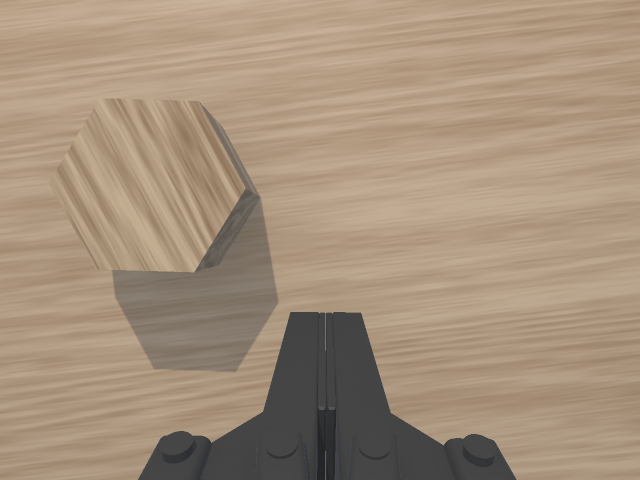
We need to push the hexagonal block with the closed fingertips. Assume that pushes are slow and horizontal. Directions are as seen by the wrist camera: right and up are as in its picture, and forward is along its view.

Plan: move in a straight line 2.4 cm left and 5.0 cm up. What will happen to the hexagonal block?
It slides, and turns counterclockwise by about 30° (seen from above).

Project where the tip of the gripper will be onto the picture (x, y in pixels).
[230, 153]

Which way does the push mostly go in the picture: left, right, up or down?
up

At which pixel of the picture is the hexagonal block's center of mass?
[166, 190]

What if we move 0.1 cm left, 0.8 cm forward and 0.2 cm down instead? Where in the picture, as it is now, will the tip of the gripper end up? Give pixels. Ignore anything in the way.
[321, 349]

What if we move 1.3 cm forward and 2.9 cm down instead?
[324, 439]
